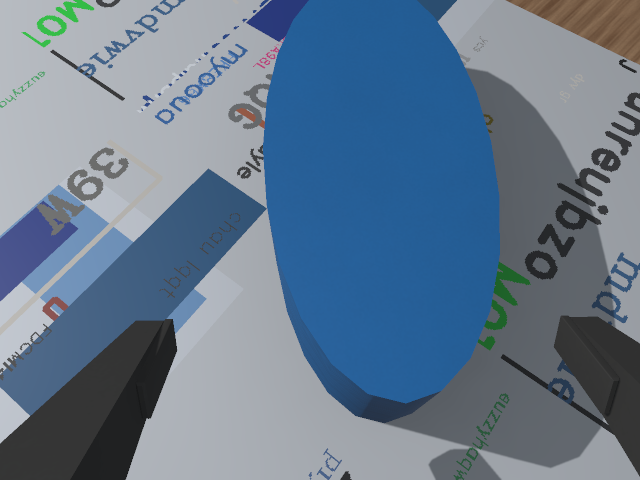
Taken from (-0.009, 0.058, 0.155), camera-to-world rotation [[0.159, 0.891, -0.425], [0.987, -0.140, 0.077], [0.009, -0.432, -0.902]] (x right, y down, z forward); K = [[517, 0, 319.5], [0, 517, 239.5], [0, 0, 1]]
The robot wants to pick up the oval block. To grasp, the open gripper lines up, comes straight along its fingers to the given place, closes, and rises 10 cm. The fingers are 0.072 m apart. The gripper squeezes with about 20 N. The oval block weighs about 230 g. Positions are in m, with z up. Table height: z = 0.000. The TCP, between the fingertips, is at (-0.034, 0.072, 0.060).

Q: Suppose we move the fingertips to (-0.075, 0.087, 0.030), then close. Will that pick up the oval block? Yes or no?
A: Yes

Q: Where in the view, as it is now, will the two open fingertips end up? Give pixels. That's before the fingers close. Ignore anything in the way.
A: (251, 208) and (512, 206)

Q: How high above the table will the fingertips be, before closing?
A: 0.030 m
